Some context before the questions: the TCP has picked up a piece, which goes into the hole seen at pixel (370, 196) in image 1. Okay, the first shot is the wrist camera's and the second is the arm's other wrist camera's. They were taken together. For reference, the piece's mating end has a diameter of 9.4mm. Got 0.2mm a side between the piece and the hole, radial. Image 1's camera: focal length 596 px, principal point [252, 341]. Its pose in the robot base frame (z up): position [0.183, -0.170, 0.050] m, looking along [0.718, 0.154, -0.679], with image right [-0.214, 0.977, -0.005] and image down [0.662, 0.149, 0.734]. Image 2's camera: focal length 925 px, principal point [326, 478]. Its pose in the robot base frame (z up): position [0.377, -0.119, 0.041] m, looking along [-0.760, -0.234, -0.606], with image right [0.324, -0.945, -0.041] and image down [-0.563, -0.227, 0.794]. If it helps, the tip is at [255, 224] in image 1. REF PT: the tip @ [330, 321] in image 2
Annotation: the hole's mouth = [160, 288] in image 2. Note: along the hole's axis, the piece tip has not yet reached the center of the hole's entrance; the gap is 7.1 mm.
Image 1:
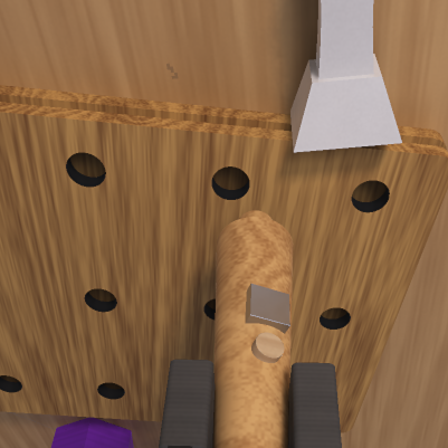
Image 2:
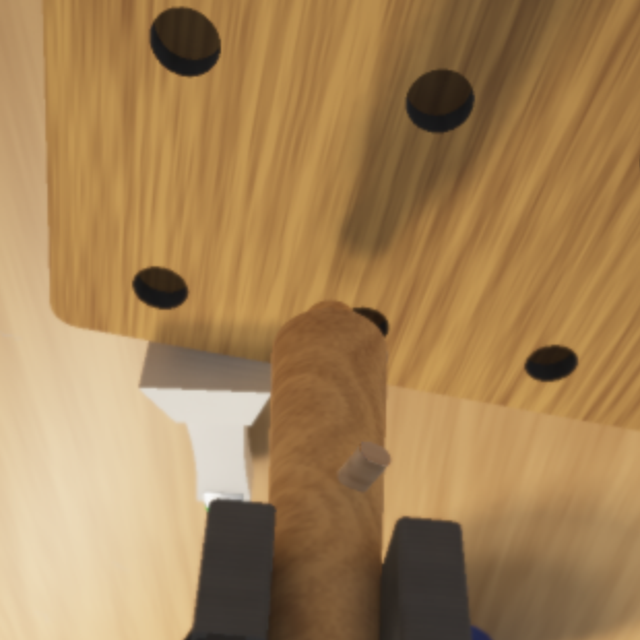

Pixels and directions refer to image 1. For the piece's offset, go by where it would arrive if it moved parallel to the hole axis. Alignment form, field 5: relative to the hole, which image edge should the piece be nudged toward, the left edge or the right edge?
Right edge

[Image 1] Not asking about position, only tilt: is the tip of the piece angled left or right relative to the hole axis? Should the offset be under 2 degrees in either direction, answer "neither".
neither

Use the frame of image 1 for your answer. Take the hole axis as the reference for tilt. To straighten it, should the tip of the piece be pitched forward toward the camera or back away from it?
The tip should be pitched back away from the camera.
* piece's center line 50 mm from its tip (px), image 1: [251, 384]
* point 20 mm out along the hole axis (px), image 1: [381, 244]
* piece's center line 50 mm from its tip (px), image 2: [324, 556]
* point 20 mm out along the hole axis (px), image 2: [142, 370]
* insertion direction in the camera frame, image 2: [0.04, -0.79, 0.61]
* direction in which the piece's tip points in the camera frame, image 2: [0.02, -0.75, 0.66]
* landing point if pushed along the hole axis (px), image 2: [332, 292]
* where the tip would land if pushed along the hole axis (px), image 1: [255, 207]
